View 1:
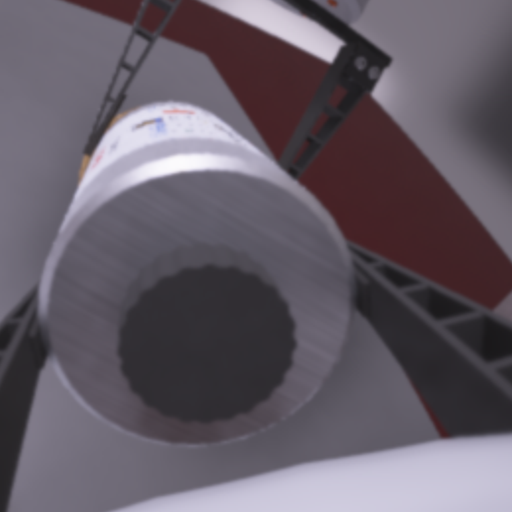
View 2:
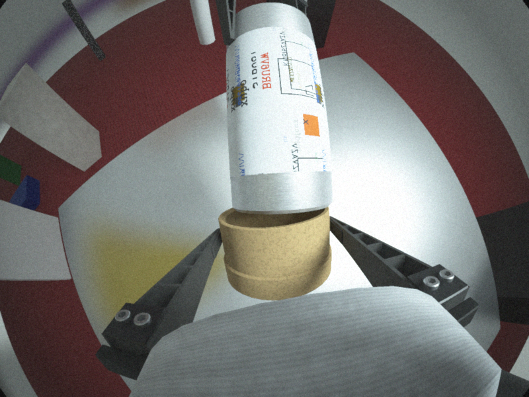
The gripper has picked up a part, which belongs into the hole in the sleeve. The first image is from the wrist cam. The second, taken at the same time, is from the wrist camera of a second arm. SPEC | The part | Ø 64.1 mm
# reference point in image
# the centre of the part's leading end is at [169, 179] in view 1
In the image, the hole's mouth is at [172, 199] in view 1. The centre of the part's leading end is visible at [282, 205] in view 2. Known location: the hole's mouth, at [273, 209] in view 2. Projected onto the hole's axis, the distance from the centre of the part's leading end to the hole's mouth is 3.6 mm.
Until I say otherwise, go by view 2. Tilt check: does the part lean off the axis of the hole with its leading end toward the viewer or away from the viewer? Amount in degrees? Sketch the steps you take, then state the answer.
If it were straight, the part would be seen about 76° from end-on
It's seen about 82° from end-on
Its back end leans 82 - 76 = 6° away from the viewer, so its leading end points toward the viewer
Answer: Toward, 6°
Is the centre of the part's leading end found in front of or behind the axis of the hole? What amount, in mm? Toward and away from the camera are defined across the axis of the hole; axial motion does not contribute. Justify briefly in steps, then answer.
View 2: leading end at [282, 205], hole at [273, 209]
View 1: leading end at [169, 179], hole at [172, 199]
Let g be the gap along the axis, d the offset away from view 2's camera, and s the offset to the right in view 2
s ≈ 6.5 mm
In view 2 it looks 1.8 mm out along the axis: 0.97 g + 0.25 d - 0.01 s = 1.8
In view 1 it looks 4.5 mm across the axis (right is positive): -0.96 d - 0.28 s = 4.5
Solving: g = 3.6 mm, d = -6.6 mm
Answer: In front, 6.6 mm
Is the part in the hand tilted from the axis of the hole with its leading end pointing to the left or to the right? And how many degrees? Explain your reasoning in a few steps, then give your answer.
Leading end at [282, 205]
50 mm back along its center line: [277, 128]
If it were straight, that would be at [274, 127]
The difference has a component of 3.2 px to the right
At about 1.58 px/mm, that's 3.2 / 1.58 = 2.0 mm
Its back end leans asin(2.0 / 50) = 2° that way, so its leading end points to the left
Answer: Left, 2°
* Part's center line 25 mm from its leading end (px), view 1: [172, 193]
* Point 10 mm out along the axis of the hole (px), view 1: [175, 204]
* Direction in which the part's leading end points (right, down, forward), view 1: [-0.03, -0.23, 0.97]
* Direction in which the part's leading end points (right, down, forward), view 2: [0.06, 0.99, 0.09]
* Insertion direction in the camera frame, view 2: [0.11, 0.98, 0.19]
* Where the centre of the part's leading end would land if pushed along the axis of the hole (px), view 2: [283, 211]
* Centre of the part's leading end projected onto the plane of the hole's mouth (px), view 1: [168, 178]
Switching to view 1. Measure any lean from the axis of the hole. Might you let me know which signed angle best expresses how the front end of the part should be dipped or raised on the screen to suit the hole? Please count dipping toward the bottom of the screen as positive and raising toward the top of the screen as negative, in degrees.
+4°
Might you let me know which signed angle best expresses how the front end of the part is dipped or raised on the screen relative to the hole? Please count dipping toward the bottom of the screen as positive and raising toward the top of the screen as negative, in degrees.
-4°
